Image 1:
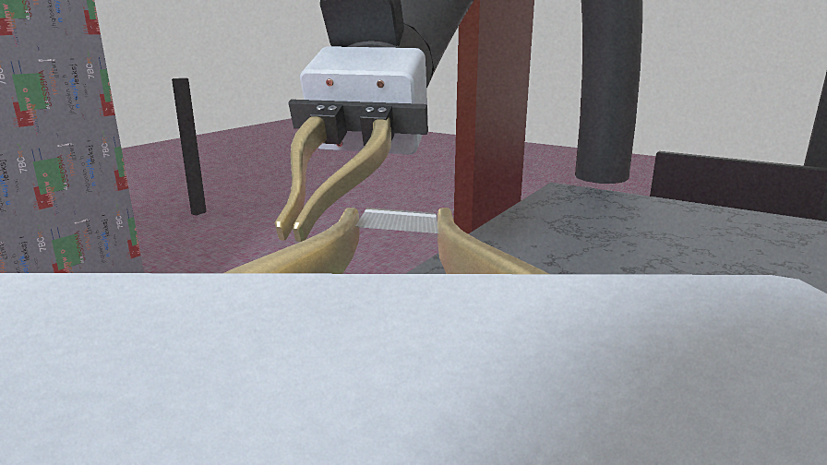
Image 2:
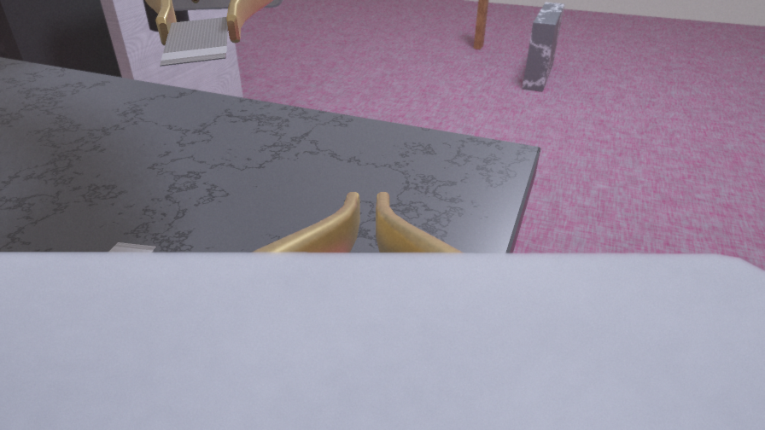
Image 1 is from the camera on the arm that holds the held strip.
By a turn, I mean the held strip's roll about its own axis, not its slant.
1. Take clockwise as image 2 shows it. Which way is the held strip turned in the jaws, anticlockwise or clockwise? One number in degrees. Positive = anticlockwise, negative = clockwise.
4

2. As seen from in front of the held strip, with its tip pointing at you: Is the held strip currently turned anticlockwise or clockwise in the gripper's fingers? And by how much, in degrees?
Anticlockwise, 4 degrees

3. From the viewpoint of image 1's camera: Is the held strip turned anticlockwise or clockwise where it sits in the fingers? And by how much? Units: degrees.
Clockwise, 4 degrees

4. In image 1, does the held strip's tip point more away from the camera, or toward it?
Away

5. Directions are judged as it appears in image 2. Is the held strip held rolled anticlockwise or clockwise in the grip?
Anticlockwise
